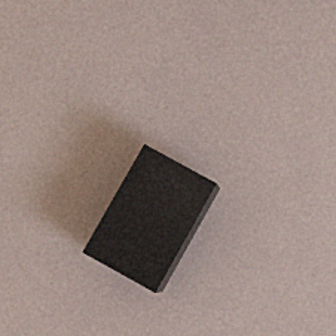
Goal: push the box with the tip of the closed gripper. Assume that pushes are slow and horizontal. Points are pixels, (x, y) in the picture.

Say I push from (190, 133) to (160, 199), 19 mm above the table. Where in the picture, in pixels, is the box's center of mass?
(153, 219)

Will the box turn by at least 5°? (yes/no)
no
